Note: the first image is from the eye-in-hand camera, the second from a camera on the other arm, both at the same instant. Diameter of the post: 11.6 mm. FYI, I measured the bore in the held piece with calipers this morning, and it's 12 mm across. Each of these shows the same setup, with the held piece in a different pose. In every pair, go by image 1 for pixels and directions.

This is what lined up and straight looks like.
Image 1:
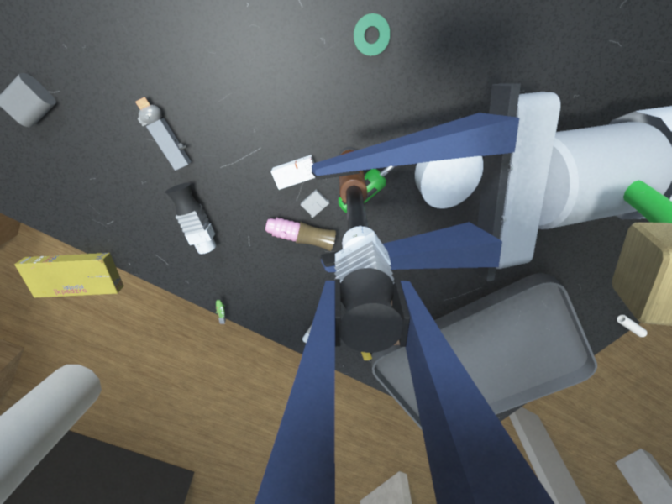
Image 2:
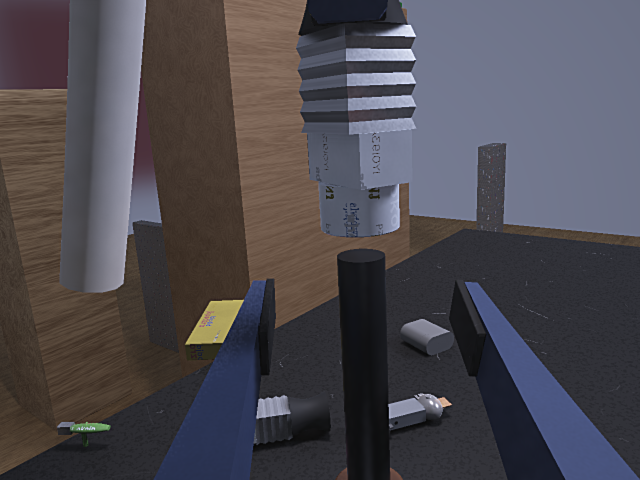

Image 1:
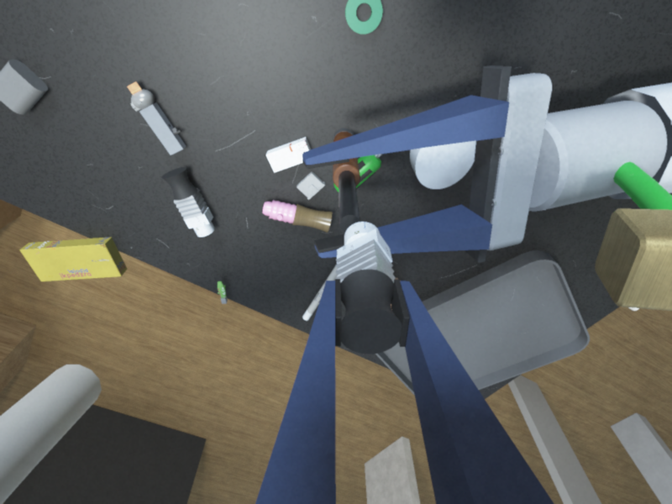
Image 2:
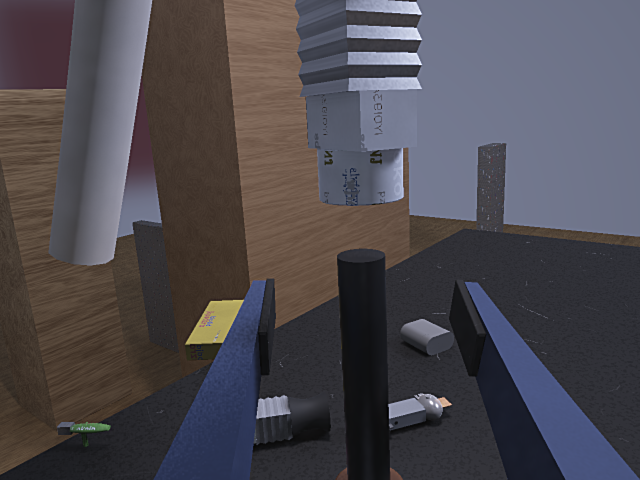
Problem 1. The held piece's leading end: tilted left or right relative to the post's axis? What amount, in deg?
Right, 1°

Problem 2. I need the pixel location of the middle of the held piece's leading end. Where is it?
(362, 237)

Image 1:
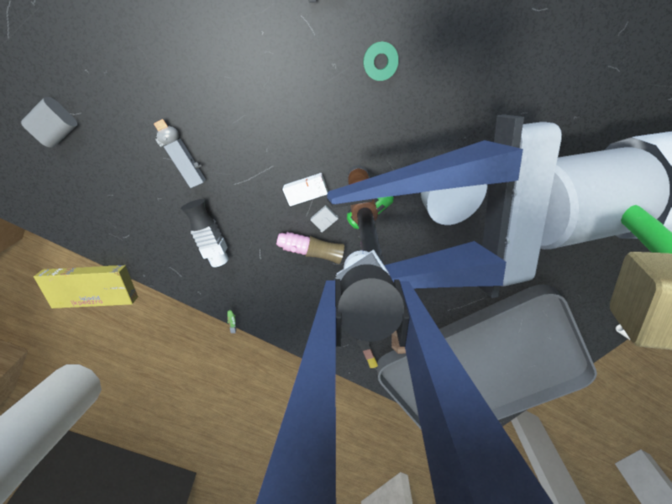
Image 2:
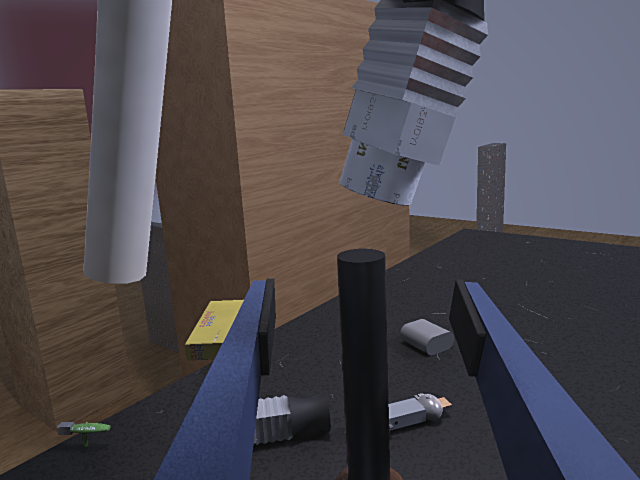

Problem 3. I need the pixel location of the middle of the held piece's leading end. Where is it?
(361, 267)

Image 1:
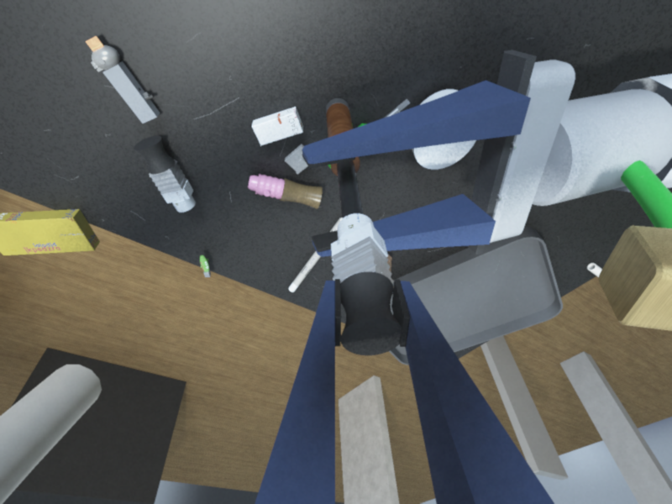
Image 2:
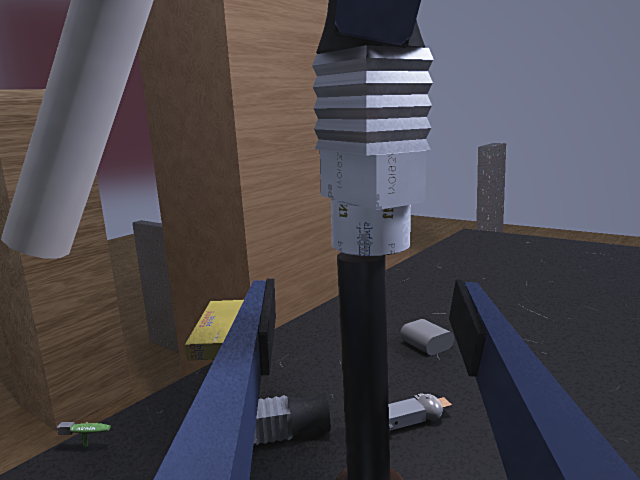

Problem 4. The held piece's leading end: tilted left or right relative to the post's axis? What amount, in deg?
0°

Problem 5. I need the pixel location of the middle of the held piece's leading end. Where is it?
(355, 228)

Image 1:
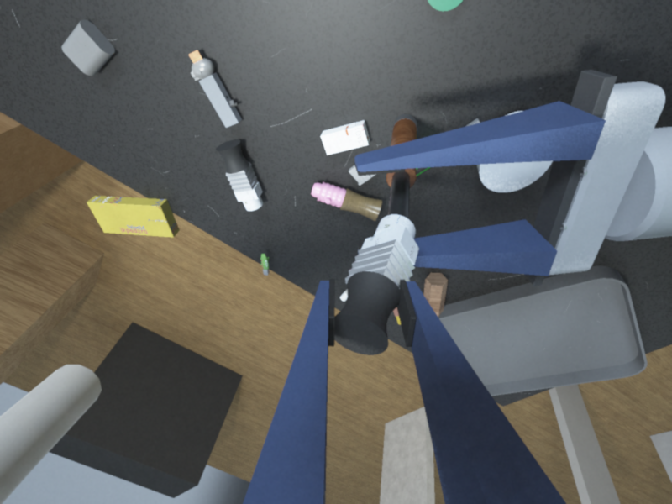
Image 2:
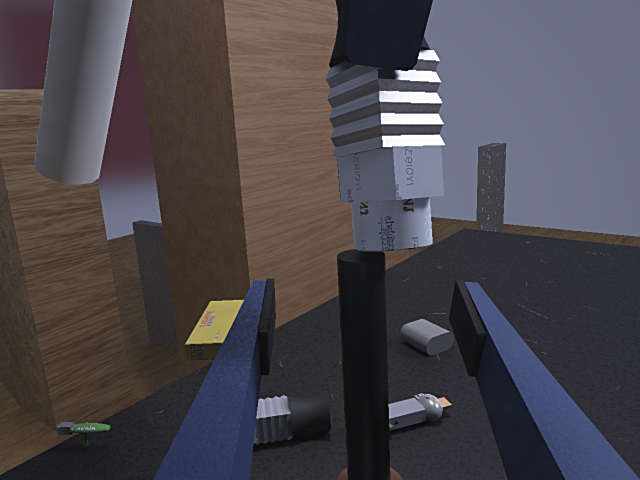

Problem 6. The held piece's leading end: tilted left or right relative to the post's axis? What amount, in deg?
Right, 10°

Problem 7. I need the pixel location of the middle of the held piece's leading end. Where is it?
(396, 229)
